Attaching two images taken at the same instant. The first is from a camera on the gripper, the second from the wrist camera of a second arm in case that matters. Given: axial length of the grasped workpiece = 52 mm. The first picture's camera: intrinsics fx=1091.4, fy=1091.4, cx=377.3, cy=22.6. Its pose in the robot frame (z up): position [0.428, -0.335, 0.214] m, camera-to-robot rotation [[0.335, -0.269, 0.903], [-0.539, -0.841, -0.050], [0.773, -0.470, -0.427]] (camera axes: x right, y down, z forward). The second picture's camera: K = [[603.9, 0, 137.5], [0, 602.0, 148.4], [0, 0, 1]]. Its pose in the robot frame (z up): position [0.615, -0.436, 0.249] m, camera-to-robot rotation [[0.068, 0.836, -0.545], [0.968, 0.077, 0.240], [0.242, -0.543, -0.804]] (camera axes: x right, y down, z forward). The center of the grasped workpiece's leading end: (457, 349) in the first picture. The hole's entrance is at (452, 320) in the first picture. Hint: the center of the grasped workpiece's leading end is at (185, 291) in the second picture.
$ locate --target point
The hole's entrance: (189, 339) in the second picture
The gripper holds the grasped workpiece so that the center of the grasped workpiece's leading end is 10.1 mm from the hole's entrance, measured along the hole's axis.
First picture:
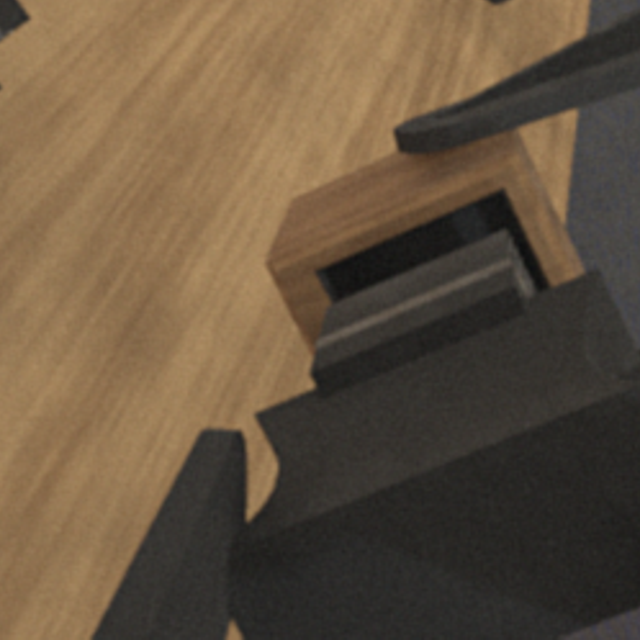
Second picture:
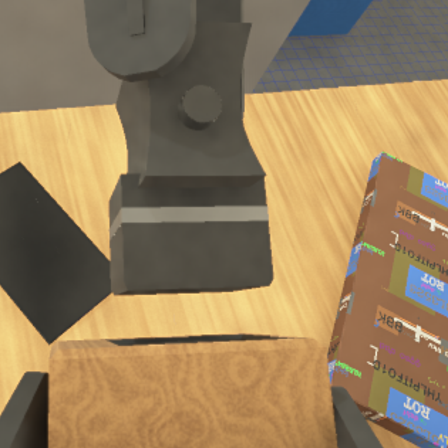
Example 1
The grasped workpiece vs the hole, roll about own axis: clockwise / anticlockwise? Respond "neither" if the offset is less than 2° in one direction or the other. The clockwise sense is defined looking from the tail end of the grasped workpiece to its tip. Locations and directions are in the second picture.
neither
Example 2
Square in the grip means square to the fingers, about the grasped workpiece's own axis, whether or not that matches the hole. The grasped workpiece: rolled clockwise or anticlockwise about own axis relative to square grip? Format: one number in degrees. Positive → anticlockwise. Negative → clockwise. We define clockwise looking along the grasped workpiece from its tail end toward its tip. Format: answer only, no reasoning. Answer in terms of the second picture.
+27
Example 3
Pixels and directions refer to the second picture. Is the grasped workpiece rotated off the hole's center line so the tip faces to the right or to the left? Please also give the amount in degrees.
0°
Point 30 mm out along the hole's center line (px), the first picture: (453, 413)
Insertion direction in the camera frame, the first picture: [0.06, -0.15, 0.99]
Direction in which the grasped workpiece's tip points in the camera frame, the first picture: [0.06, -0.15, 0.99]
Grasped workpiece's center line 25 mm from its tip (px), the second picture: (179, 180)
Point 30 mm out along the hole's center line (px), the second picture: (182, 202)
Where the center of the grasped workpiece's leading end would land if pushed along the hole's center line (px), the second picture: (187, 339)
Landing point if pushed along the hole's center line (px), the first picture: (456, 322)
